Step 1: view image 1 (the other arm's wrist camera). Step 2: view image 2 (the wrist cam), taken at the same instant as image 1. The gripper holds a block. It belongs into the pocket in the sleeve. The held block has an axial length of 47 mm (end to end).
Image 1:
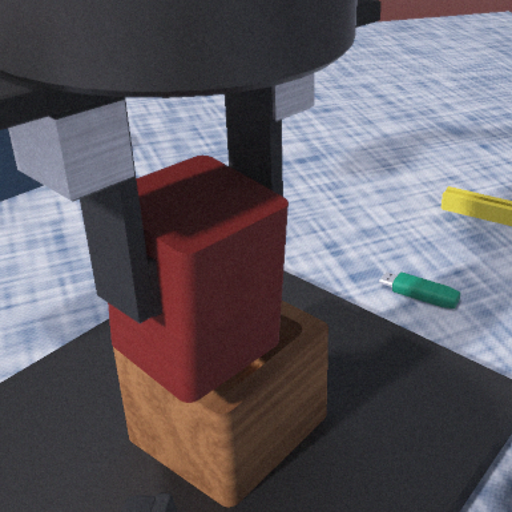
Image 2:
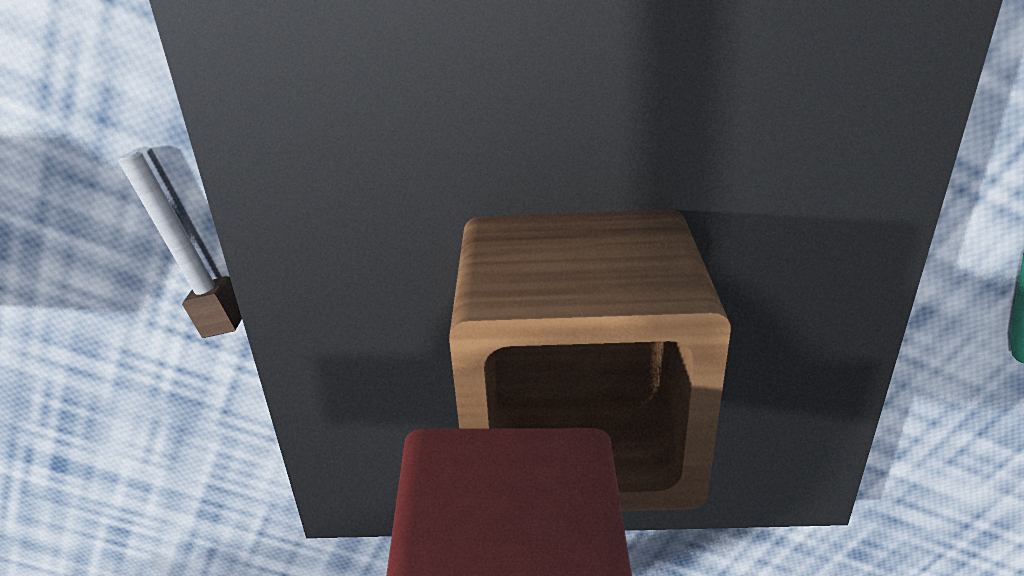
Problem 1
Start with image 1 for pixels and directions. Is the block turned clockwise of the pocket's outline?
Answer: Yes.

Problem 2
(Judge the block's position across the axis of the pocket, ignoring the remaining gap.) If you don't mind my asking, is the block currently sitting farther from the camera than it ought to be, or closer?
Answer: closer

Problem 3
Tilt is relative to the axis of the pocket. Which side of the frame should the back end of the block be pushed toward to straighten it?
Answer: Left

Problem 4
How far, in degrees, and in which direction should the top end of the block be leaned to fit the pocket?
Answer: 3.6° to the left

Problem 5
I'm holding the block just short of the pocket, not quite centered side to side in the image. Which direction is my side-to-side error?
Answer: Leftward.

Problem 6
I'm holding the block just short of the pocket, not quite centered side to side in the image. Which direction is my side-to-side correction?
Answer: Rightward.

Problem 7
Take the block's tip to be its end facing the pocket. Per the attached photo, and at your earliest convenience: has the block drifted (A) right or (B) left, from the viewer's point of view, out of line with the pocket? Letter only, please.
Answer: B

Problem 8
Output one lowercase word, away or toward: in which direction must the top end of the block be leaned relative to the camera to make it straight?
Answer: away

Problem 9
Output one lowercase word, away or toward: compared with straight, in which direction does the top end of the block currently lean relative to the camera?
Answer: toward

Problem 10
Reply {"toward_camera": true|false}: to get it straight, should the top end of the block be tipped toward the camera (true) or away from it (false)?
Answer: {"toward_camera": false}
